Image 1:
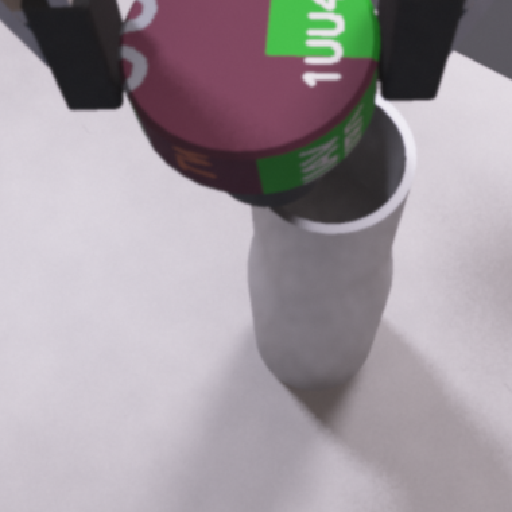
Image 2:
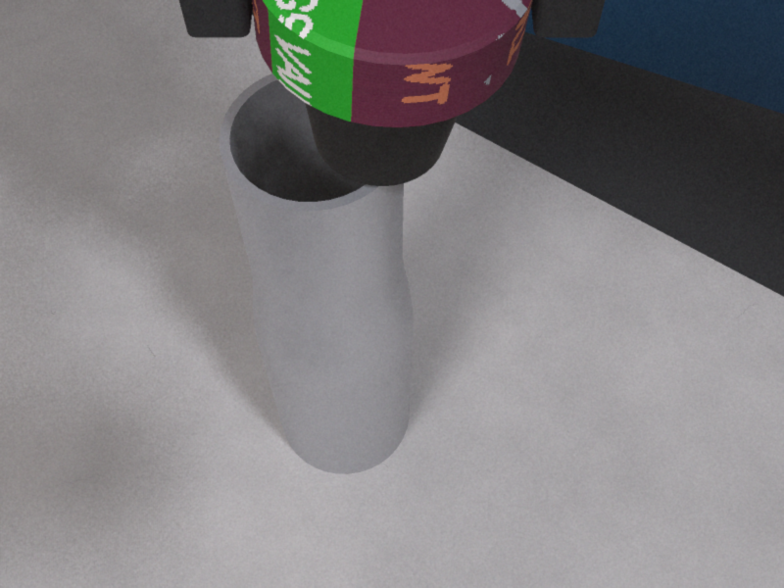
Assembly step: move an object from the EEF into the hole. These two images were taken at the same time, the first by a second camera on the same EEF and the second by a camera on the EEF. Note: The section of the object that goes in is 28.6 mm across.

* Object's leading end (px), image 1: (268, 152)
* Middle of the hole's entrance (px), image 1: (330, 154)
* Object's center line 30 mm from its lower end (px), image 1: (252, 69)
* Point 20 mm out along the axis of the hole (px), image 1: (335, 102)
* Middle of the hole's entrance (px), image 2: (312, 134)
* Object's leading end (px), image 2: (379, 132)
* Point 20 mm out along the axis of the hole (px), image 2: (302, 52)
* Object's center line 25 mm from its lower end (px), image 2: (388, 26)
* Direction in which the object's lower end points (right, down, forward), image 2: [-0.06, 0.49, 0.87]
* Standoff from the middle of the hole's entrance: 0.9 mm
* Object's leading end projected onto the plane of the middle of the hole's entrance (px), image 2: (379, 135)
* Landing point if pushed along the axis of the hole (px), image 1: (268, 154)
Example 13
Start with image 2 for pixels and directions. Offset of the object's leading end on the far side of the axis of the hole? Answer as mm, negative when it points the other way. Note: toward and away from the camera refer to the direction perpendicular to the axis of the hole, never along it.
-1.3
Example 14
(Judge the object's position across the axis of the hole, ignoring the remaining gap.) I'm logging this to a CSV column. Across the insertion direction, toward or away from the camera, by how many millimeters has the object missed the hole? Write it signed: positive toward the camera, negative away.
1.3
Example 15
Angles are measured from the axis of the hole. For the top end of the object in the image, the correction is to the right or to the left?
left
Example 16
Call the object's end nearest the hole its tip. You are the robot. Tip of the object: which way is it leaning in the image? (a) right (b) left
b
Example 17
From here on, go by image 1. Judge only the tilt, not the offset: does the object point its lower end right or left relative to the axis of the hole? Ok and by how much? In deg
Right, 4°
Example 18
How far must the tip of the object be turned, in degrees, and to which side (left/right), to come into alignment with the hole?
4 degrees, left
